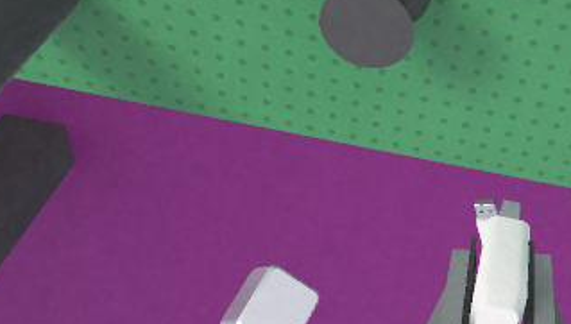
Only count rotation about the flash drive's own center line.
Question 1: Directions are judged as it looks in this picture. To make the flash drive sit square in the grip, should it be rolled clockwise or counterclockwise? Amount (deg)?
7° counterclockwise
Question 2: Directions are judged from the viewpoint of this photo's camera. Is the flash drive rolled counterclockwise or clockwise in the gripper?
Clockwise
